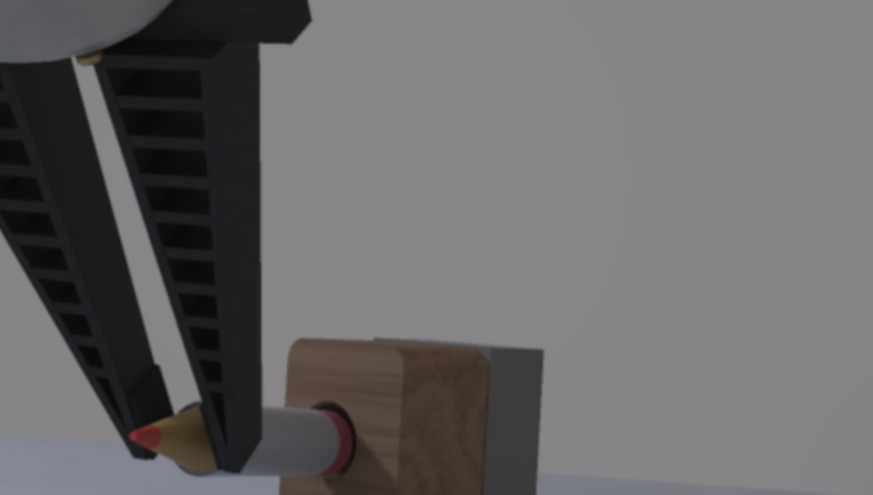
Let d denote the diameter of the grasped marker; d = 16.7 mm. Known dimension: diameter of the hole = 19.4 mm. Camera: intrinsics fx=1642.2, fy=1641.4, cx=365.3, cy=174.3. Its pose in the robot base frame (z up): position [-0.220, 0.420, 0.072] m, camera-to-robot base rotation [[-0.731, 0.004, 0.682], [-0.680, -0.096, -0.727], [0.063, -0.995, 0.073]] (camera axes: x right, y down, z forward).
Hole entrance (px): (327, 441)
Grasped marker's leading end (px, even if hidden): (324, 443)
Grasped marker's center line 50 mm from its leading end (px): (234, 439)
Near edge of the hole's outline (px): (354, 440)
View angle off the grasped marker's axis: 25°
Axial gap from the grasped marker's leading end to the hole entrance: 2.6 mm
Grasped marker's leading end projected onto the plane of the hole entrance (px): (331, 442)
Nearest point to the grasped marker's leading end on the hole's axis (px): (320, 441)
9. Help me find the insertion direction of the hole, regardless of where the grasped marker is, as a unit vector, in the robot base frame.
[0.00, -1.00, 0.00]
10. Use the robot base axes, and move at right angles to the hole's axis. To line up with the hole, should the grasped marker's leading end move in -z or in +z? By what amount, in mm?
+z, 0.3 mm
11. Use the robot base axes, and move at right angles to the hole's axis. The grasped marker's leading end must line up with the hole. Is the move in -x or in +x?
+x
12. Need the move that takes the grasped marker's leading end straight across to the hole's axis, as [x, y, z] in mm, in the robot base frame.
[1.5, 0.0, 0.3]
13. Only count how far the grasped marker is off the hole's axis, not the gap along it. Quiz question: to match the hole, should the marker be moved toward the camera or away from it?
Away from it
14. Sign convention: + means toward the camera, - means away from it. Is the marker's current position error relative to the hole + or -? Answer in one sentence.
The error is +.
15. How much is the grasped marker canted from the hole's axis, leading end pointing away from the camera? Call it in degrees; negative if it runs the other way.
20
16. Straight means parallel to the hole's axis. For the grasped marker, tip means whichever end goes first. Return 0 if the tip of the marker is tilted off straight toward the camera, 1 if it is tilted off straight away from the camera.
1
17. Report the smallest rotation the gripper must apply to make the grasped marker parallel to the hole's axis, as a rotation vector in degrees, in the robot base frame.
[-4, 0, -19]
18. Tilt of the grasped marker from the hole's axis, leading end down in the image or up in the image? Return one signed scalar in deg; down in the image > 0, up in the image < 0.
2
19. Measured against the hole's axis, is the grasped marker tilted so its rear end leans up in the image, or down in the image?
Up
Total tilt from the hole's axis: 20°
